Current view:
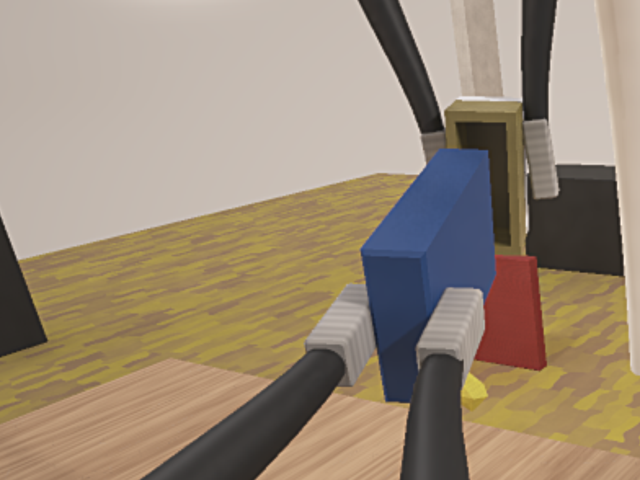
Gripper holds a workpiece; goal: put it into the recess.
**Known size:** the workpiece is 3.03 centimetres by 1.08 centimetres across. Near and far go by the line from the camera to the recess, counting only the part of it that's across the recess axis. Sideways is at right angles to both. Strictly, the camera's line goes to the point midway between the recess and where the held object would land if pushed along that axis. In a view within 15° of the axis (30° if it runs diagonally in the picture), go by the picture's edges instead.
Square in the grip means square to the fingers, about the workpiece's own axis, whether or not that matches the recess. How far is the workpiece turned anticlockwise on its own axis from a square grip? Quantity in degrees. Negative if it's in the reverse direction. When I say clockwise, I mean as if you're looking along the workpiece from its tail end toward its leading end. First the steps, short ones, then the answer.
Across its leading end, its midline runs from [450, 212] to [489, 213]
Square in the fingers, that would run from [450, 212] to [489, 213]
So it's rolled about 0°
=> 0
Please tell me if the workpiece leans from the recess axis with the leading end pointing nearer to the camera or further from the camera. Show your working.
If it were straight, the workpiece would be seen about 18° from end-on
It's seen about 24° from end-on
Its tail end leans 24 - 18 = 6° further from the camera, so its leading end points nearer to the camera
=> Nearer
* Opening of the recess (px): [484, 186]
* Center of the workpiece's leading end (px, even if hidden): [469, 212]
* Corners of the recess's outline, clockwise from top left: [454, 121], [506, 122], [511, 246], [463, 245]
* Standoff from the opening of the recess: 24.6 mm
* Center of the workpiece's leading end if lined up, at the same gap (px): [470, 211]
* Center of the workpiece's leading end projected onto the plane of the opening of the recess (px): [483, 186]
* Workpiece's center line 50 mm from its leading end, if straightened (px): [428, 289]
